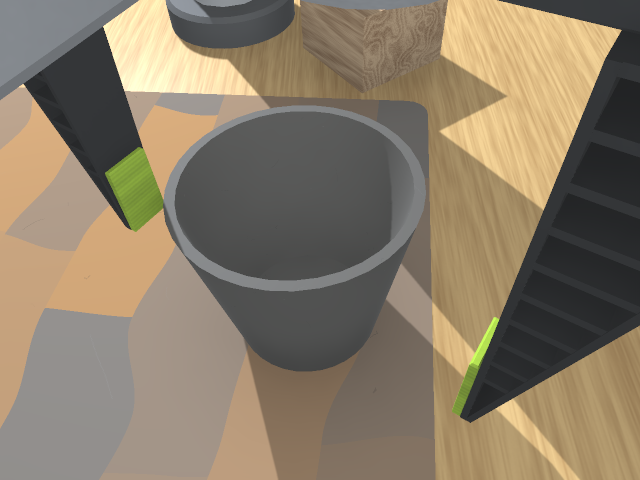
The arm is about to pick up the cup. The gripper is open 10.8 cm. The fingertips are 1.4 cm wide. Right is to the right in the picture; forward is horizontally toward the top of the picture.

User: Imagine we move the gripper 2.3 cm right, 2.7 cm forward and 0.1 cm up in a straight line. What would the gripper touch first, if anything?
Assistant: The cup
